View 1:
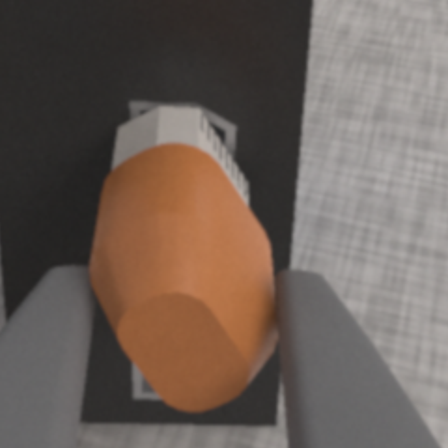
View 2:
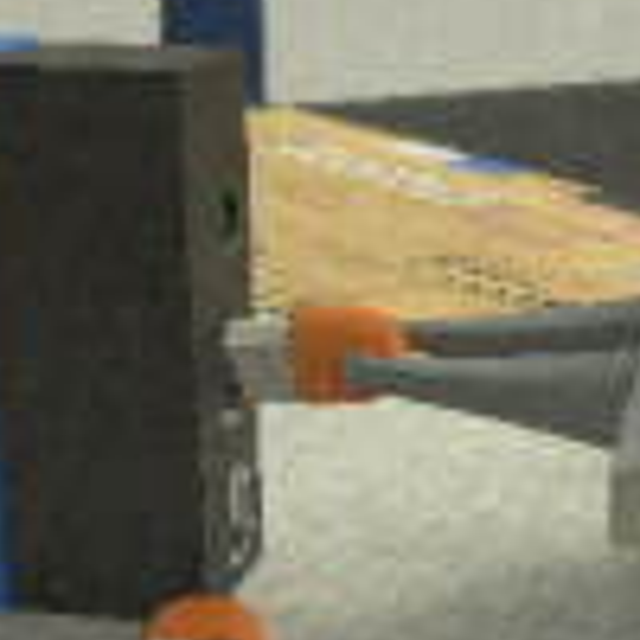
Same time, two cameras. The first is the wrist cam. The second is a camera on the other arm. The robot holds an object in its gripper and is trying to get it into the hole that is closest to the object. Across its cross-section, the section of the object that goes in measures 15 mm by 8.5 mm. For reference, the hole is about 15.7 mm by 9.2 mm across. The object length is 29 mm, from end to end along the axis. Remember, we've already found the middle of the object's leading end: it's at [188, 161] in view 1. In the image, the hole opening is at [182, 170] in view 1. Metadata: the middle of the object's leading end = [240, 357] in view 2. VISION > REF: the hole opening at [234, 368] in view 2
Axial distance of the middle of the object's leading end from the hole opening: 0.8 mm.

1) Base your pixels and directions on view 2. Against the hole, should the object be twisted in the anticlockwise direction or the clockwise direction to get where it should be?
clockwise
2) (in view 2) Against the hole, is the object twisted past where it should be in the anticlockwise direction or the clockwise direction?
anticlockwise
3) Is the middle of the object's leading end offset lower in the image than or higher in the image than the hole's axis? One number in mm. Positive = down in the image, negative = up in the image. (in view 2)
-1.9
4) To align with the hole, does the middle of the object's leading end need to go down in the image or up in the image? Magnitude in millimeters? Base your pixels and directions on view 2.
1.9 mm down
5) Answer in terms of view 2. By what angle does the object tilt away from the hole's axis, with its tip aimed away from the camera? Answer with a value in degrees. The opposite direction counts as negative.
2
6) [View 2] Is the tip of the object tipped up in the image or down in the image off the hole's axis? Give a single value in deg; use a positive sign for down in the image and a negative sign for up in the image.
5
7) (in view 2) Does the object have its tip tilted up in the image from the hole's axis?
No
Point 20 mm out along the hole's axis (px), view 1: [177, 306]
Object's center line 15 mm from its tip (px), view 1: [186, 247]
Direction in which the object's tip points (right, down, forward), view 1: [0.00, -0.37, 0.93]
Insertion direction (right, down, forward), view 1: [0.00, -0.46, 0.89]
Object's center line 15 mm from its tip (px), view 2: [322, 354]
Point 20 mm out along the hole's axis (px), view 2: [345, 375]
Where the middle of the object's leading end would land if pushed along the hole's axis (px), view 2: [235, 357]
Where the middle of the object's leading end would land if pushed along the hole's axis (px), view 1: [188, 157]
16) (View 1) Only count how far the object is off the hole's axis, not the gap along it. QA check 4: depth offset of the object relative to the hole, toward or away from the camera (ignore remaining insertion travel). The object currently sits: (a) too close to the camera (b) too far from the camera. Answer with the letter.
a
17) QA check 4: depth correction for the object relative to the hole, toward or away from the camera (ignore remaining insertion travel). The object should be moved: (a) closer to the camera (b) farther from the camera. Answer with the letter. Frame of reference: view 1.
b
